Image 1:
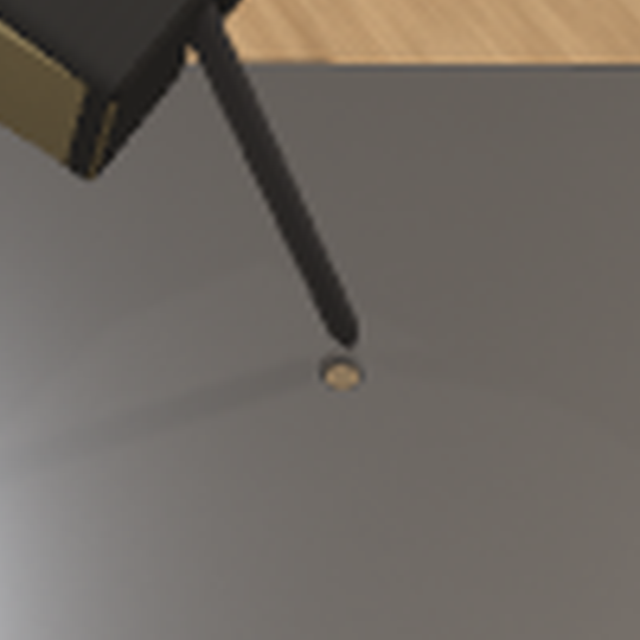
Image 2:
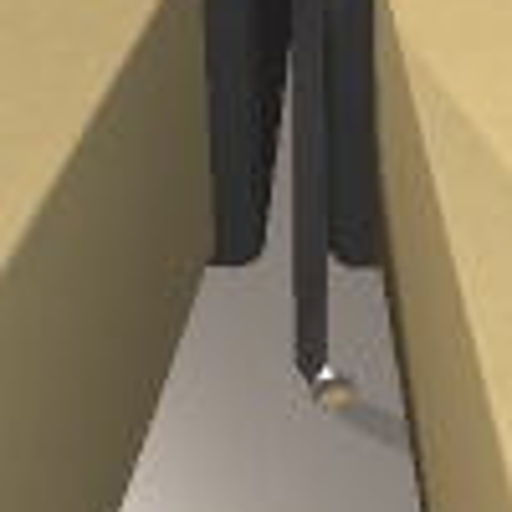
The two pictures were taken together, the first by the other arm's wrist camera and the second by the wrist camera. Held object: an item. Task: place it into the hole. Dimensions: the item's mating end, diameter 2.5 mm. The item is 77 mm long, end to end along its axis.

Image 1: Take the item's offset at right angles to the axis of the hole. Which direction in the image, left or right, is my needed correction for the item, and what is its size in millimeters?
Left, 1 mm

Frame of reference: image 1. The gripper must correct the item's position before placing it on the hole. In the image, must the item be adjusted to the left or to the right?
To the left

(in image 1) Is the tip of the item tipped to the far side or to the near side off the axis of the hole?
far side

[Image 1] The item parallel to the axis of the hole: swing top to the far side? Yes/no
yes

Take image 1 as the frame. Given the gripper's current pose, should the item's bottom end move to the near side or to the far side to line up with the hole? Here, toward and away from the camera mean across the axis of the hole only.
near side

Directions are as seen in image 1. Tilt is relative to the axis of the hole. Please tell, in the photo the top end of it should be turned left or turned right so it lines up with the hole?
right

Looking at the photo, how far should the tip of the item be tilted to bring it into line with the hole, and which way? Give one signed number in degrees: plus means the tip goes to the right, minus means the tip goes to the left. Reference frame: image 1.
-11.4°
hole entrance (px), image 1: (342, 370)
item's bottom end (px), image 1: (353, 348)
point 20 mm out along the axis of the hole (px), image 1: (342, 240)
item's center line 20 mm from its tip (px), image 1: (300, 235)
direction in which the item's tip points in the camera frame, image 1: [0.16, 0.47, 0.87]
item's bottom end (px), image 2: (310, 381)
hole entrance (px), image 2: (331, 388)
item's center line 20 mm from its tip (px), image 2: (310, 250)
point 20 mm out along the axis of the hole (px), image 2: (288, 232)
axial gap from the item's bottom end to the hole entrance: 1 mm
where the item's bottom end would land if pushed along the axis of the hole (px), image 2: (312, 390)
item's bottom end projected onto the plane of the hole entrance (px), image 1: (352, 355)

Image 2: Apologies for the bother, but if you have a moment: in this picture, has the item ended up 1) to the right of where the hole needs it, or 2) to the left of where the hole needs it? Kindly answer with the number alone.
2
